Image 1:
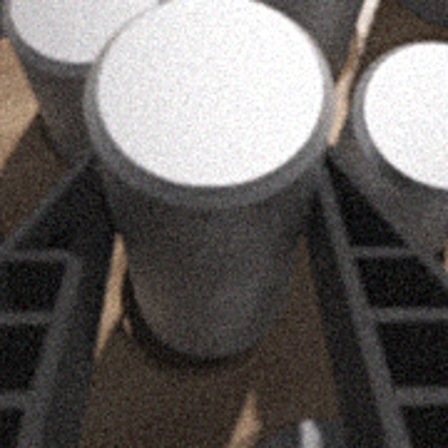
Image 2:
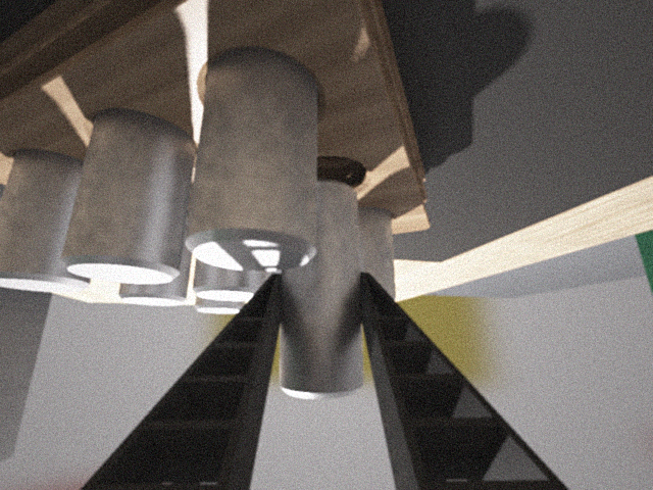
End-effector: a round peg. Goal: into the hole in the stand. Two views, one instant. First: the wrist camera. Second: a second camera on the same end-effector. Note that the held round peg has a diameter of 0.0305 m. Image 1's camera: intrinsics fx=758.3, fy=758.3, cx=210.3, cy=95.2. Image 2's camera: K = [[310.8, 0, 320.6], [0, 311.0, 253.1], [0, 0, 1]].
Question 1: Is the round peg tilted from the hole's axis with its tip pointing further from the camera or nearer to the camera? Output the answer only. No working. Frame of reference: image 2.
Nearer
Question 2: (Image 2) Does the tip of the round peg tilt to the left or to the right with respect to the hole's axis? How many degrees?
Left, 1°
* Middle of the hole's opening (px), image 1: (193, 290)
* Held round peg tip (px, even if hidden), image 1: (211, 282)
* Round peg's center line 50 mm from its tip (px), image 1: (210, 176)
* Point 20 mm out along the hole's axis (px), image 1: (191, 266)
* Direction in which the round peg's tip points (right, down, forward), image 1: [0.00, 0.52, 0.85]
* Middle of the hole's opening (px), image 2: (329, 180)
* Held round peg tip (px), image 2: (319, 192)
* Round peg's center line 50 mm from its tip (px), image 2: (321, 317)
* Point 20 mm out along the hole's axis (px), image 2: (329, 225)
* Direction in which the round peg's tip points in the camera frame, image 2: [-0.01, -0.98, 0.20]
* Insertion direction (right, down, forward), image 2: [0.00, -0.96, 0.28]
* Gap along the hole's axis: 5.3 mm
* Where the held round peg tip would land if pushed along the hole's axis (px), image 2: (320, 181)
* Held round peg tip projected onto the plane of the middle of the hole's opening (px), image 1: (210, 288)
